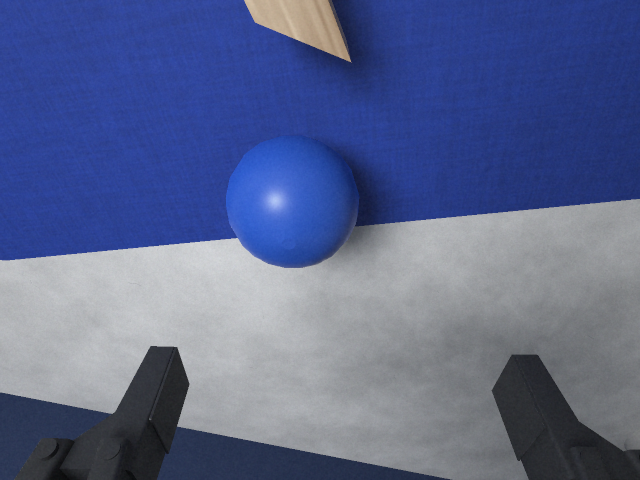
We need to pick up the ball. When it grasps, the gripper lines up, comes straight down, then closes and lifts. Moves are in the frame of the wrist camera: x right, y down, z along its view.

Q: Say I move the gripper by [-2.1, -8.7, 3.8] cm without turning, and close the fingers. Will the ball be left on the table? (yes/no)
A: yes

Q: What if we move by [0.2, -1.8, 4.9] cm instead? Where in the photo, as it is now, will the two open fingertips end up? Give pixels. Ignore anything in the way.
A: [227, 290] and [454, 296]

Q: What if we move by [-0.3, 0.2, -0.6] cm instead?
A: [167, 378] and [498, 385]

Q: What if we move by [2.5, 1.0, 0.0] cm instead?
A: [261, 395] and [577, 402]

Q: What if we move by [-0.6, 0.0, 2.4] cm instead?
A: [191, 345] and [456, 351]
